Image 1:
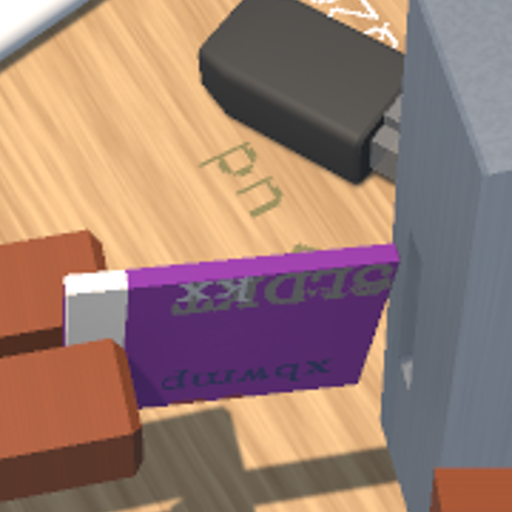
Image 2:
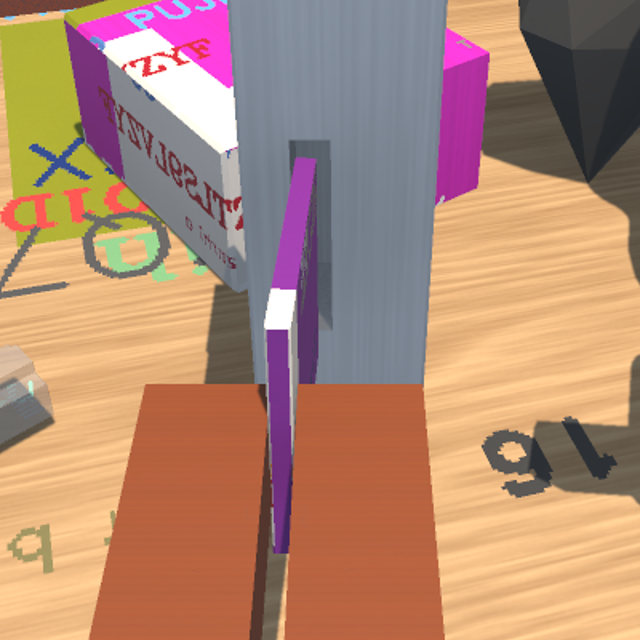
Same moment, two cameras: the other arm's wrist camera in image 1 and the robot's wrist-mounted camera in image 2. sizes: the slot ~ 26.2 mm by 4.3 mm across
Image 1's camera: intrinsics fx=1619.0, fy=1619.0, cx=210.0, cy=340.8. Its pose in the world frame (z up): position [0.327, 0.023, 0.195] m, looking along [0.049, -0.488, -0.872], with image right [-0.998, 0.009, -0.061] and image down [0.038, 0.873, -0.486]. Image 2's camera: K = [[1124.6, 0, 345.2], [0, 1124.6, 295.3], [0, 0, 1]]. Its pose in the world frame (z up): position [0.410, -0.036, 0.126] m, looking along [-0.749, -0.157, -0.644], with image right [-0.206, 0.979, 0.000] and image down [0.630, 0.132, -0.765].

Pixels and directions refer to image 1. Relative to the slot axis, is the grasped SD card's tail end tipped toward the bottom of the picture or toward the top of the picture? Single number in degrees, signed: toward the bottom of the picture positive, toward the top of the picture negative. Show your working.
Leading end at (376, 317)
20 mm back along its center line: (183, 338)
If it were straight, that would be at (184, 360)
The difference has a component of 21.7 px toward the top of the picture
At about 9.96 px/mm, that's 21.7 / 9.96 = 2.2 mm
Its tail end leans asin(2.2 / 20) = 6° that way, so its leading end points toward the bottom of the picture
=> -6
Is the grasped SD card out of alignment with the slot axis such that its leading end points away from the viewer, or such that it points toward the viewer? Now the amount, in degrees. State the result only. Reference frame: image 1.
7° away
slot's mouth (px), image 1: (409, 314)
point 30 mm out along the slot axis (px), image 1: (121, 378)
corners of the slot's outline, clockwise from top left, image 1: (409, 226), (422, 263), (409, 391), (398, 357)
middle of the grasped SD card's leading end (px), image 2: (307, 259)
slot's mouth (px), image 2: (312, 241)
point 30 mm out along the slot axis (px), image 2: (304, 445)
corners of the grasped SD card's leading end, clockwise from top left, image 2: (295, 156), (316, 157), (318, 352), (300, 352)
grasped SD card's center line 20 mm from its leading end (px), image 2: (292, 366)
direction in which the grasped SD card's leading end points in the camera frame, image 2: [0.04, -0.52, 0.85]
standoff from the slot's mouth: 3.4 mm
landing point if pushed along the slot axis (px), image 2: (308, 240)
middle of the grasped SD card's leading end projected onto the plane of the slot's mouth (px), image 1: (408, 310)
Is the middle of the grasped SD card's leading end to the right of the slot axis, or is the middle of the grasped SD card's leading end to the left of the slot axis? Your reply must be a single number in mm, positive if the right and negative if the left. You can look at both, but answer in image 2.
-0.4
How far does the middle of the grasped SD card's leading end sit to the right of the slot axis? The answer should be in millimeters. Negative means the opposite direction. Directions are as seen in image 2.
-0.4
